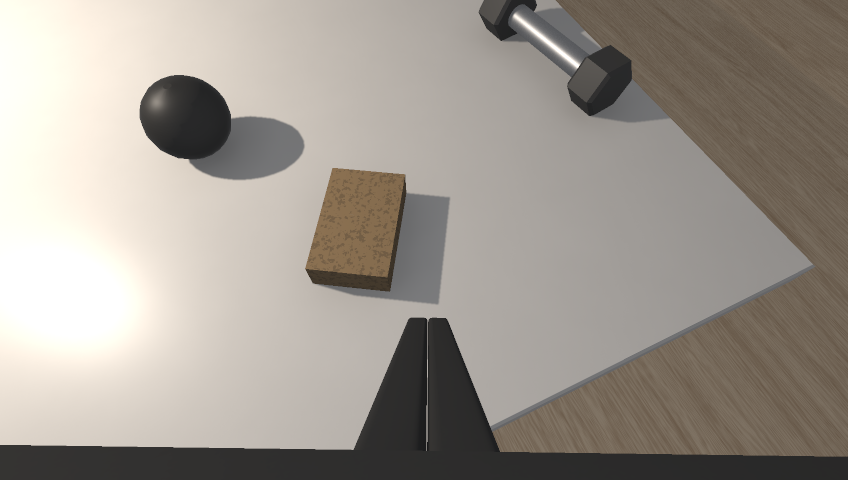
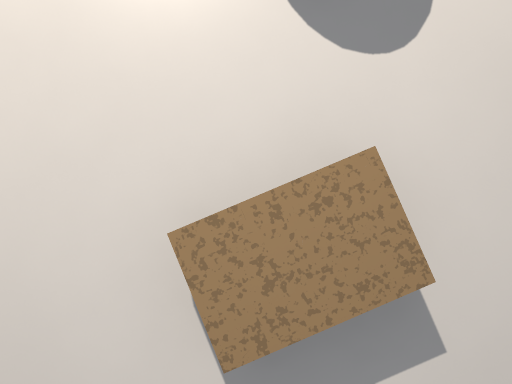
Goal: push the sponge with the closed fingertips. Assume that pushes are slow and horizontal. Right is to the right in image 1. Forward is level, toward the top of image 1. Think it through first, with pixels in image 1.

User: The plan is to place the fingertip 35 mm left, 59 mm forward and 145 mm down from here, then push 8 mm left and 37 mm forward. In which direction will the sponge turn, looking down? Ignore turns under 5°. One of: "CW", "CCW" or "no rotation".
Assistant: Center of mass: (360, 227)
Path: (376, 314) to (367, 265)
The line of the push goes through the center of mass.
That leaves almost no lever to turn it.
Answer: no rotation
